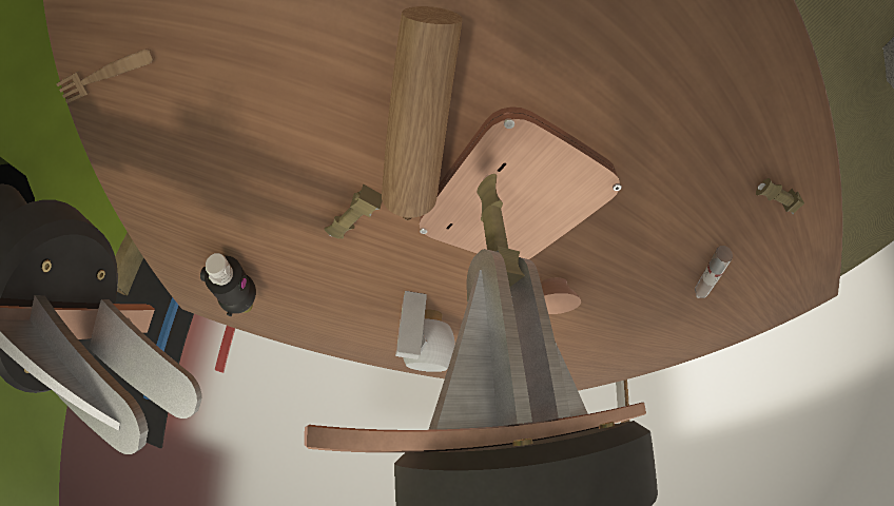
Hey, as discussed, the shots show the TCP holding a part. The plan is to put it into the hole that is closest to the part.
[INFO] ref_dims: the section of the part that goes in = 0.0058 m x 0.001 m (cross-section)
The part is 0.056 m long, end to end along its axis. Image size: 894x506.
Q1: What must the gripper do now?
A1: Tilt the part's rear end 7.0° to the left, pivoting on its leading end. Move the part 8.1 mm to the right and 4.5 mm toward the viewer. Then push it straight in.

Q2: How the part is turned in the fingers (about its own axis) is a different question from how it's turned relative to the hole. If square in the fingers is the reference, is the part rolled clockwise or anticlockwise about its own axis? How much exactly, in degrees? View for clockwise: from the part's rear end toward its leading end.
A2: Can't tell exactly from this view: somewhere between 13.0° clockwise and 15.0° anticlockwise. A closer look or another angle would help.
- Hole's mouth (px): [501, 167]
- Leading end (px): [485, 177]
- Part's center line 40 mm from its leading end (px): [497, 246]
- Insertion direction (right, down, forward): [0.07, -0.85, 0.53]
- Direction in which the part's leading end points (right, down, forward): [-0.05, -0.84, 0.54]
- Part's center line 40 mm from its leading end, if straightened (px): [485, 246]
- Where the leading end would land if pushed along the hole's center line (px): [485, 174]
